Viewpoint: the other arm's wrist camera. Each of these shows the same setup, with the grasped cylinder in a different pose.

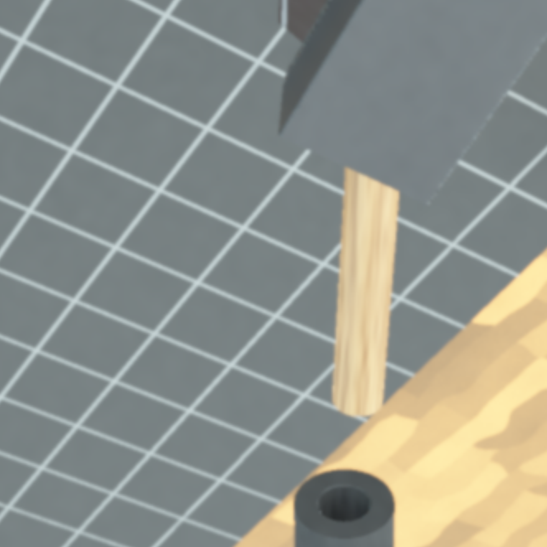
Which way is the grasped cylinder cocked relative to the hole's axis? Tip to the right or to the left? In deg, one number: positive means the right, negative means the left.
-3
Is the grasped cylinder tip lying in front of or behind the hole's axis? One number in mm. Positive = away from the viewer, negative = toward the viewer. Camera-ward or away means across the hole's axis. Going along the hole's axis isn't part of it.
0.0

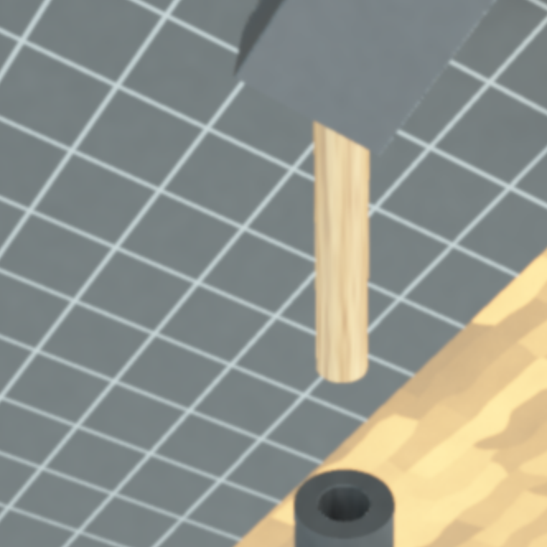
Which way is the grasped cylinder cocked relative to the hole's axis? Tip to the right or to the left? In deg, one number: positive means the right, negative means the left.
0
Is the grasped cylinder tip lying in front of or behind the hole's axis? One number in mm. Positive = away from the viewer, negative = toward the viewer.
1.3

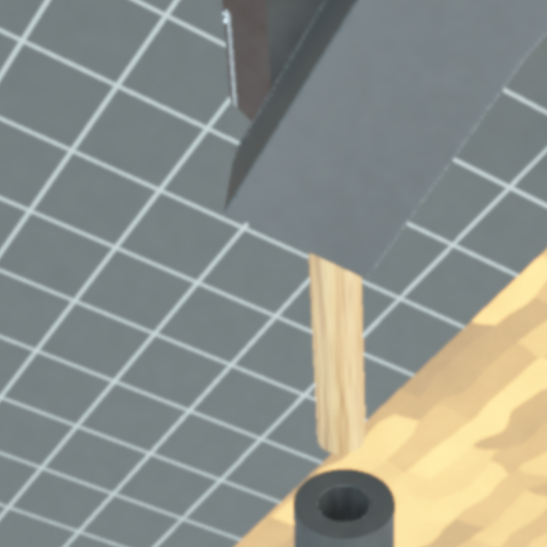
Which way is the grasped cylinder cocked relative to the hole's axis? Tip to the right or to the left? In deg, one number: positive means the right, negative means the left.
1
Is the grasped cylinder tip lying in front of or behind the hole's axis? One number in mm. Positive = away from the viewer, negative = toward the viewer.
4.0
